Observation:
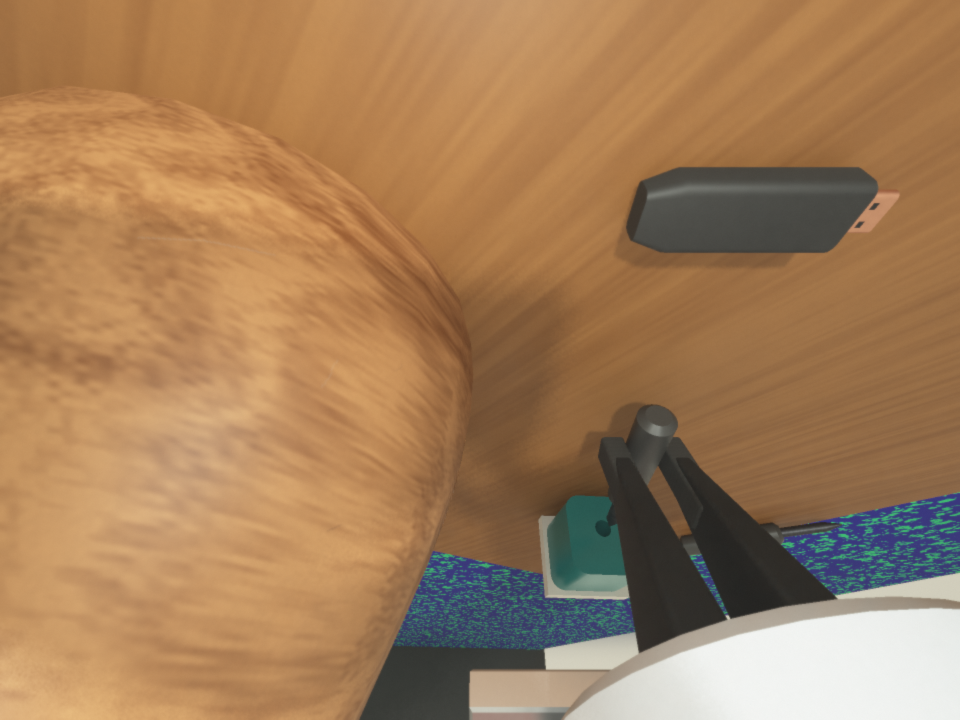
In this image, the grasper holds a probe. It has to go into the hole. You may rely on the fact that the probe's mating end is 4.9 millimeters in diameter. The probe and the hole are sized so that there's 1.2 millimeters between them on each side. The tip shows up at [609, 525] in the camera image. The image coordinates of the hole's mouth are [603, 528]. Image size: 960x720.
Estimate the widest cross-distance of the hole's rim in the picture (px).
18 px

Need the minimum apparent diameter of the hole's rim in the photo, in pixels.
14 px

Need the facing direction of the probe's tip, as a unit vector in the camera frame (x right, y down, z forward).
[0.06, 0.69, 0.72]

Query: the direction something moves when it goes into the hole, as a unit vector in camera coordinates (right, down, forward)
[-0.11, 0.63, 0.77]

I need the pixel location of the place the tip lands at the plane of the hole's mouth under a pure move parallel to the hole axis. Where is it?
[600, 533]

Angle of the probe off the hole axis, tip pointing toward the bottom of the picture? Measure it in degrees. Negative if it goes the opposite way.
5

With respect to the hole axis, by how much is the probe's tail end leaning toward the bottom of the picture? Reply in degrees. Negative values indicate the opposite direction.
-5

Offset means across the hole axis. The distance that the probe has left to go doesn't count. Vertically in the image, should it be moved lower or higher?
Higher

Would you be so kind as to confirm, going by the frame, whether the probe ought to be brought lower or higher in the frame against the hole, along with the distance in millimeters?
Higher, 2.1 mm

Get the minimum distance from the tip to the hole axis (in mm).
2.6 mm
